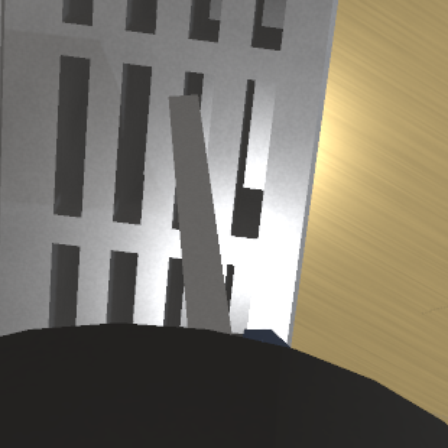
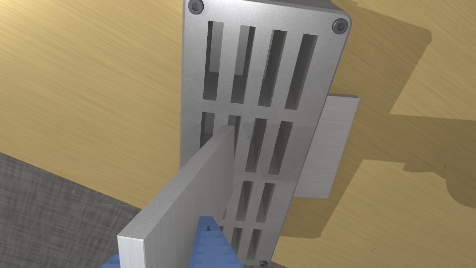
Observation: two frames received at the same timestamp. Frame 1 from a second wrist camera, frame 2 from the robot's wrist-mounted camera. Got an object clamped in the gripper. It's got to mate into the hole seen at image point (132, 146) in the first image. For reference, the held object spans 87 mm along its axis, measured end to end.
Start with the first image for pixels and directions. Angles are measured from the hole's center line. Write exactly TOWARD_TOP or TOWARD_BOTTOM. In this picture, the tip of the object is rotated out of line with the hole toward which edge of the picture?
TOWARD_TOP
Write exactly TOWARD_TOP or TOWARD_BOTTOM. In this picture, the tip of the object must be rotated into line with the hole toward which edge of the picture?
TOWARD_BOTTOM
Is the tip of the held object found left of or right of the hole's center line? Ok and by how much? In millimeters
right, 14.1 mm
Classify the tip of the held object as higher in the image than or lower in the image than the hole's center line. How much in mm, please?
lower, 1.6 mm
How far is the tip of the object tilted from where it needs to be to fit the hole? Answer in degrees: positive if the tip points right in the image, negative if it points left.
-11°
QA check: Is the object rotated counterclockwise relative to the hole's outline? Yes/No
Yes
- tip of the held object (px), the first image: [188, 170]
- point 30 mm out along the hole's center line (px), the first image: [96, 190]
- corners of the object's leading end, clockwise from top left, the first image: [168, 96], [197, 94], [206, 236], [180, 238]
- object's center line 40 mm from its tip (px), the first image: [203, 308]
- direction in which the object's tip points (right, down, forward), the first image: [-0.19, -0.56, 0.81]
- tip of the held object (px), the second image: [228, 159]
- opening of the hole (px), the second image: [255, 147]
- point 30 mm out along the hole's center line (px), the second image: [258, 187]
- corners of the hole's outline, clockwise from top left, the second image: [255, 117], [267, 119], [255, 172], [244, 171]
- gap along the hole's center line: 12.5 mm
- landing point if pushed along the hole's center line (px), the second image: [229, 144]
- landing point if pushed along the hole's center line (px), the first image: [197, 153]
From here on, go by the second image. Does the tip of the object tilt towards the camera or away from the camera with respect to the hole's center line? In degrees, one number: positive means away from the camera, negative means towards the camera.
18
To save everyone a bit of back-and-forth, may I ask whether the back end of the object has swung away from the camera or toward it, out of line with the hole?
Toward
